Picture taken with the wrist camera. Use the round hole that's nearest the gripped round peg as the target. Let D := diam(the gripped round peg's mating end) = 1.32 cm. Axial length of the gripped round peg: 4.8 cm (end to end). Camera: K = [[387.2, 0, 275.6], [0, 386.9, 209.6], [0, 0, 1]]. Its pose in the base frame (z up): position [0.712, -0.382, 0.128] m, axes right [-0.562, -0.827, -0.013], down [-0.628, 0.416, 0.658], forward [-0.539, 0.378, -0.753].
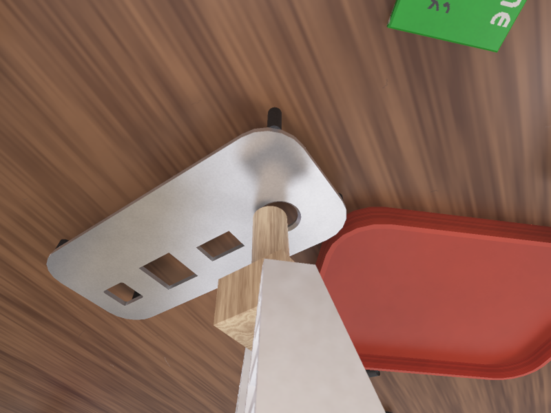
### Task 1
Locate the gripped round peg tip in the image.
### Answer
(269, 218)
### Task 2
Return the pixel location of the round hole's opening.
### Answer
(279, 217)
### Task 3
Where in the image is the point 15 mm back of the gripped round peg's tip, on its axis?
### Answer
(270, 247)
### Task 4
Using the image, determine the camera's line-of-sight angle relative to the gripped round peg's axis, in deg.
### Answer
43
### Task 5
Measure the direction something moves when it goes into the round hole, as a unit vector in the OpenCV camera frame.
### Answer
[0.01, -0.66, 0.75]
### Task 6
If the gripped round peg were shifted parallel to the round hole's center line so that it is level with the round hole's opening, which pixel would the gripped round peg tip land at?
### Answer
(270, 215)
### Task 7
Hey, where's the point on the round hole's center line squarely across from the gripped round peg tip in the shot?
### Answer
(279, 220)
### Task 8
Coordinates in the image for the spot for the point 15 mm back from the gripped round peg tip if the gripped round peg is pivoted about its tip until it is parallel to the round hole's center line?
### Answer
(268, 247)
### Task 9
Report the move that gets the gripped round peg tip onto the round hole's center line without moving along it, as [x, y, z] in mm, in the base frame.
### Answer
[-2.8, -2.6, 0.0]
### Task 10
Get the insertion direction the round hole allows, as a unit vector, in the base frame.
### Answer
[0.00, 0.00, -1.00]
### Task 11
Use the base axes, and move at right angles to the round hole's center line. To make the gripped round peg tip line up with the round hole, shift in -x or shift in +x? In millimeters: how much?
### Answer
2.8 mm -x
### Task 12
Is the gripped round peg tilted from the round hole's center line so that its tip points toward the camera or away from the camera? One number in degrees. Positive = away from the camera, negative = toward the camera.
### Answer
0
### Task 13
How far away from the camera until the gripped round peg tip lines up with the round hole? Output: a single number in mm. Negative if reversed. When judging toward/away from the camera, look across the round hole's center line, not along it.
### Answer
0.8
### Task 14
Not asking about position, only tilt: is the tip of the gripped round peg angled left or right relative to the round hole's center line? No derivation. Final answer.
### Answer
Left
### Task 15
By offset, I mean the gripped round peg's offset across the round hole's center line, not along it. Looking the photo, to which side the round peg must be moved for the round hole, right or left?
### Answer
Right
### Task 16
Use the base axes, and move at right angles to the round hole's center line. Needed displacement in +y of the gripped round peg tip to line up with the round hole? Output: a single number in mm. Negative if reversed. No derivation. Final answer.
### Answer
-2.6
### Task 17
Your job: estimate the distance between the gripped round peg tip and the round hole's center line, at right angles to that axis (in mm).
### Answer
3.8
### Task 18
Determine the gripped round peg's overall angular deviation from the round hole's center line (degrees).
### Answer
2
